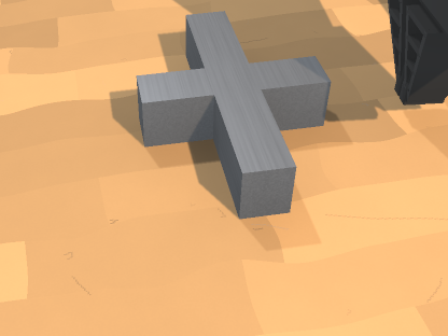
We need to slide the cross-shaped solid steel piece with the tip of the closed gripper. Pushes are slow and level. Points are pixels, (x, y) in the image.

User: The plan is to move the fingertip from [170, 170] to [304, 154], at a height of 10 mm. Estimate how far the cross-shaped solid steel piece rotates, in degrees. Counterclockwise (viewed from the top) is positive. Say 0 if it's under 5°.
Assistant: 39
